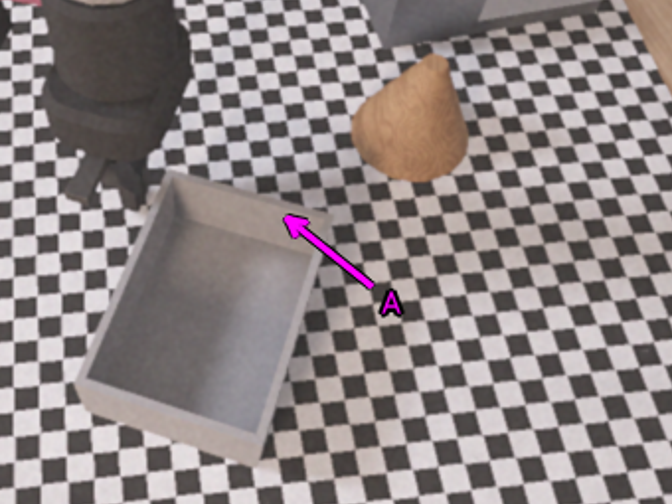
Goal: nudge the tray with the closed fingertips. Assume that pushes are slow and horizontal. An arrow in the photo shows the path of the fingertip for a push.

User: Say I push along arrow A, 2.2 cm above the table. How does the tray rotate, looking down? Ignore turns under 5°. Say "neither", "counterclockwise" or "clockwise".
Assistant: counterclockwise
